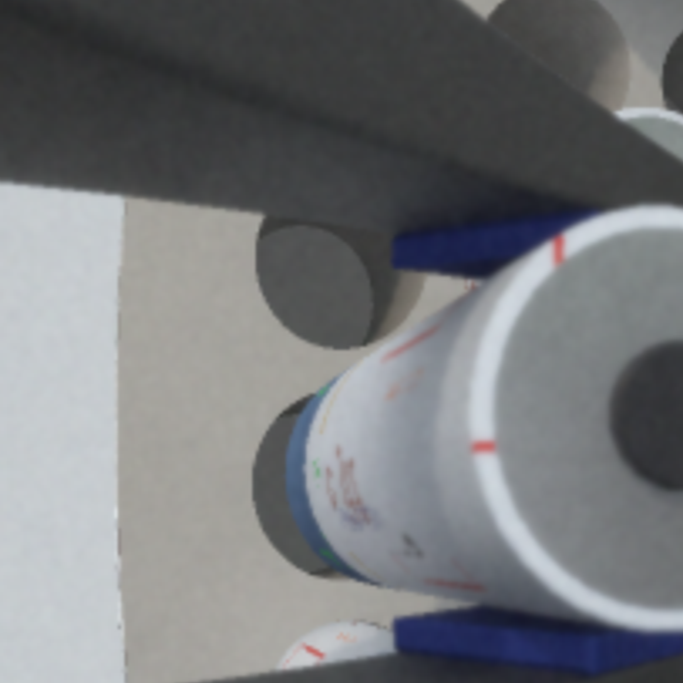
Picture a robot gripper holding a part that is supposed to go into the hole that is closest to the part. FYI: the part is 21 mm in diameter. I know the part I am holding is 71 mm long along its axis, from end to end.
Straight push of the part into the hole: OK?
Yes. It's lined up and straight, so guide it straight in.
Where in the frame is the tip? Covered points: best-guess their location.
x=389, y=474
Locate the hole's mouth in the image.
x=340, y=484
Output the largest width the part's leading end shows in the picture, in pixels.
224
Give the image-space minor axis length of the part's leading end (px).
205
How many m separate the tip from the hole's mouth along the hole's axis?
Unclear from nearly end-on: roughly 0.0200 to 0.0380 m. A side view would settle it.
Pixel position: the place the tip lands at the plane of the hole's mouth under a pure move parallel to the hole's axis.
x=341, y=484
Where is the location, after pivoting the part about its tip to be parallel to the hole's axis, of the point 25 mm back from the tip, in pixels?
x=451, y=461
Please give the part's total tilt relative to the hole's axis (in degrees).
0.1
